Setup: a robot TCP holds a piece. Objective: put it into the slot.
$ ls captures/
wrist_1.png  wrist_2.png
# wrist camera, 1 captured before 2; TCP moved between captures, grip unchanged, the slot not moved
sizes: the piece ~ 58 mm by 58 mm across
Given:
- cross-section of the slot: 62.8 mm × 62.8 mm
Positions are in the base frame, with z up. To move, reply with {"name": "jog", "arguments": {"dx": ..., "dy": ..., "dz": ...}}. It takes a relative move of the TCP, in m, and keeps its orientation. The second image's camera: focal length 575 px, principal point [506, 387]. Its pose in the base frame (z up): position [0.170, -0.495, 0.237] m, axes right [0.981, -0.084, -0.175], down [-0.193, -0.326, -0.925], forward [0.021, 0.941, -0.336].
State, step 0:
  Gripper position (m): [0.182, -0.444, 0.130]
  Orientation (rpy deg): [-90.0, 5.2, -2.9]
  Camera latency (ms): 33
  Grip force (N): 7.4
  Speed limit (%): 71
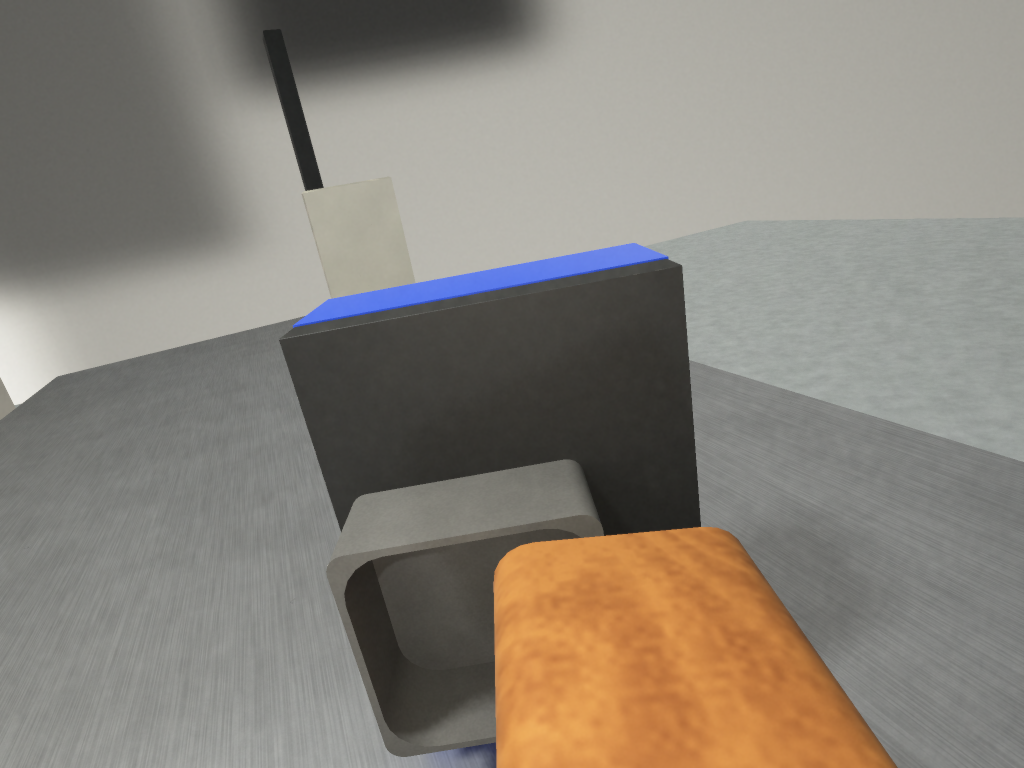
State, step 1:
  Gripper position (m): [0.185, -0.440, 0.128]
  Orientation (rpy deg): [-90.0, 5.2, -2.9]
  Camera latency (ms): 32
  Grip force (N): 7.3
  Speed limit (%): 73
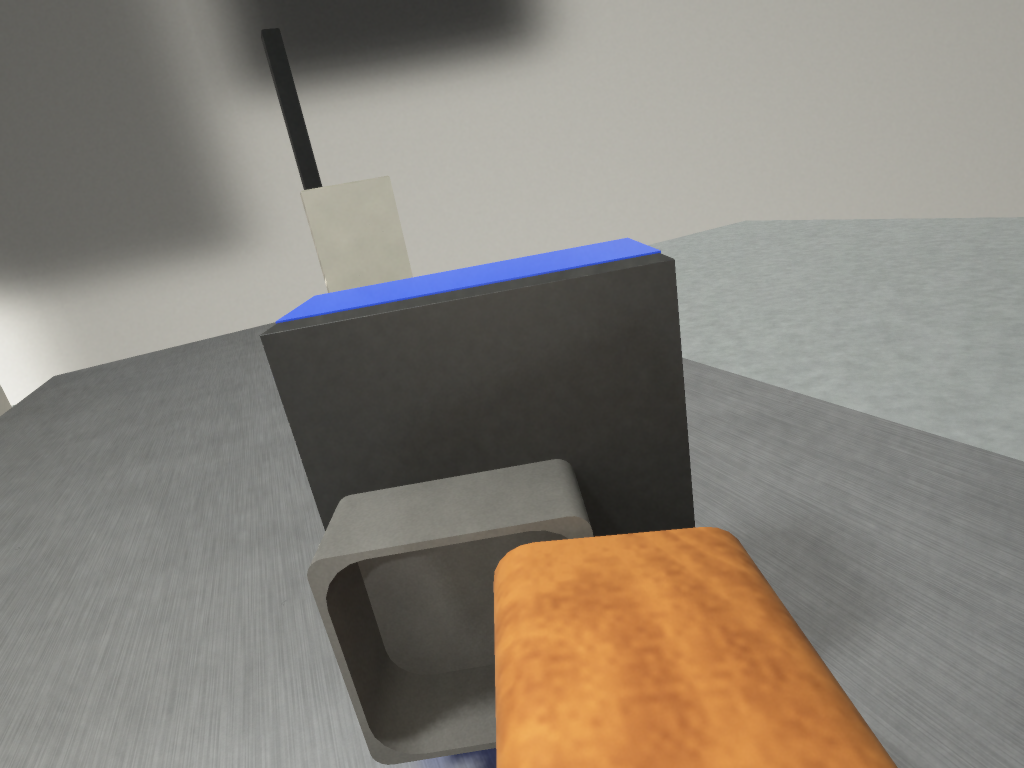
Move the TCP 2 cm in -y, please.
{"name": "jog", "arguments": {"dx": 0.000, "dy": -0.020, "dz": 0.000}}
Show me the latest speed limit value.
73%
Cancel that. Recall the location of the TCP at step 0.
[0.182, -0.444, 0.130]
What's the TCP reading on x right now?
0.185
